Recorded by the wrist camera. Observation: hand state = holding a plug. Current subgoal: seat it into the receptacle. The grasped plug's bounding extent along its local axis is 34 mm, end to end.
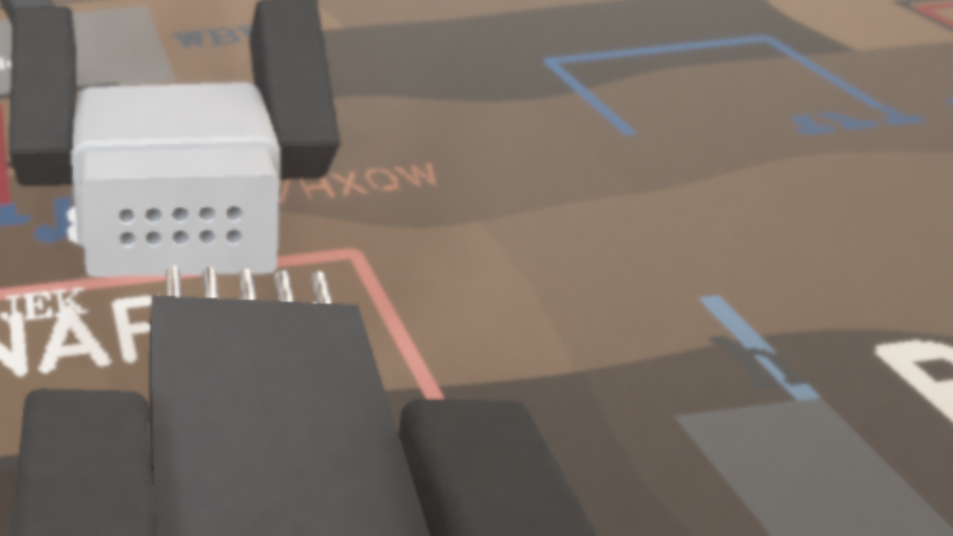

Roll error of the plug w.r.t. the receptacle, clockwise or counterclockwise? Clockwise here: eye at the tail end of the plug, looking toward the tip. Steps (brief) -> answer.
Across its tip, its midline runs from (165, 285) to (323, 293)
Matched to the receptacle, that would run from (165, 289) to (323, 289)
So it's rolled about 3° clockwise
Answer: clockwise
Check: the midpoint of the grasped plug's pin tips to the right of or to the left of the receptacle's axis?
right
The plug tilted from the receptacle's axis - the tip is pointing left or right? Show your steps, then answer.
Tip at (244, 289)
20 mm back along its center line: (268, 450)
If it were straight, that would be at (278, 445)
The difference has a component of 10.7 px left
At about 12.76 px/mm, that's 10.7 / 12.76 = 0.8 mm
Its tail end leans asin(0.8 / 20) = 2° that way, so its tip points right
Answer: right
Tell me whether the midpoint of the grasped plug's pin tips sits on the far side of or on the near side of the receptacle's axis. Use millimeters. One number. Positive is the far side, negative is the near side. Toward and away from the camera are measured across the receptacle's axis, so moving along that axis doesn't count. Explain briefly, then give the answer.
Tip at (244, 289), receptacle at (180, 227)
Gap along the axis ≈ 30.3 mm
Pushed straight in, it lands at (211, 142)
Its miss has a component of 79.4 px to the near side
Scale that way ≈ 6.8 px/mm
Offset = 79.4 / 6.8 = 11.7 mm
Answer: -11.7
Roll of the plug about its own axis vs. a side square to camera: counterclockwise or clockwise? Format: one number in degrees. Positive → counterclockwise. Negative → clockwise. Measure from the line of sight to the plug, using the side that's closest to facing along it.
-10
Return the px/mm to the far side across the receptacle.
6.6
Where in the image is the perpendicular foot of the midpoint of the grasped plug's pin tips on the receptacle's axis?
(202, 392)
